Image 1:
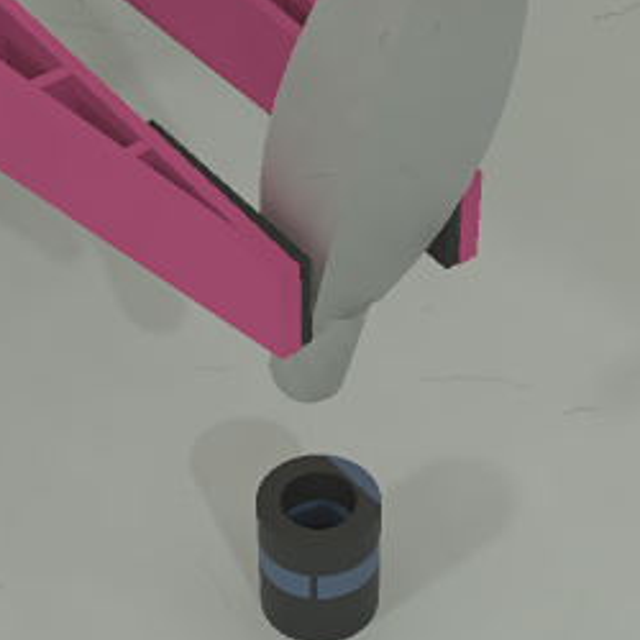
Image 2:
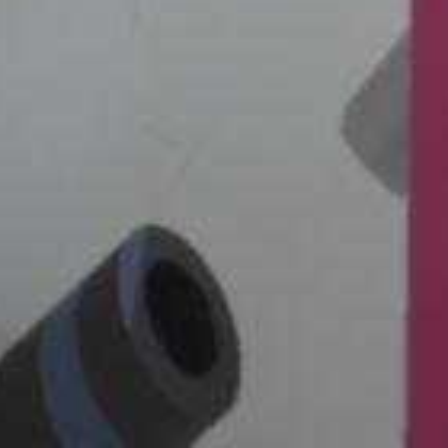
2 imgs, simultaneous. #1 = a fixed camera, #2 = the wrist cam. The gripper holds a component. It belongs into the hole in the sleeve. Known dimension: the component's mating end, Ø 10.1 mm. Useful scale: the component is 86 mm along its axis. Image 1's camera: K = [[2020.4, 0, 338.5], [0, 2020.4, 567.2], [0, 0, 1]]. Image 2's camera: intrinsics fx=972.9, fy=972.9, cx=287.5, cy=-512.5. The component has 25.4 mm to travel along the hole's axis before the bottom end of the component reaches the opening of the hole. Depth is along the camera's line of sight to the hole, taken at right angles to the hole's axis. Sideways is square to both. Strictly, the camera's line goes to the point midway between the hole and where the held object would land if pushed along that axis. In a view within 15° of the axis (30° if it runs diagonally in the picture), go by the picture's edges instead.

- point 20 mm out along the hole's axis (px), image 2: x=320, y=184

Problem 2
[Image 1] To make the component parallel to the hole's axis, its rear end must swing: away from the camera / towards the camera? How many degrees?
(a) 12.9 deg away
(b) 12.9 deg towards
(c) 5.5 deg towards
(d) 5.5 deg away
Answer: a

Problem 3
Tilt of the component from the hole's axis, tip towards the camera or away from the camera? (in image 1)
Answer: away
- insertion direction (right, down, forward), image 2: [-0.71, 0.70, 0.04]
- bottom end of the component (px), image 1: x=305, y=375

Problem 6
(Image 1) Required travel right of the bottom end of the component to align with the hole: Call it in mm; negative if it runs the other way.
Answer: +1.5
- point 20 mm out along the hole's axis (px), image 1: x=317, y=400
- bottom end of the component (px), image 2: x=370, y=163

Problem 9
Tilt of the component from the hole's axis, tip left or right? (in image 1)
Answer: left

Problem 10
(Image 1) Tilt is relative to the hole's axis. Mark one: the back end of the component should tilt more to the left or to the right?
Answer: left
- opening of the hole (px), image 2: x=181, y=315
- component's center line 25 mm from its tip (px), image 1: x=340, y=266
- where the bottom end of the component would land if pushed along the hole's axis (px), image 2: x=192, y=330
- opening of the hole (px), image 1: x=318, y=500
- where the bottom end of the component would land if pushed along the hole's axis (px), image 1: x=307, y=504
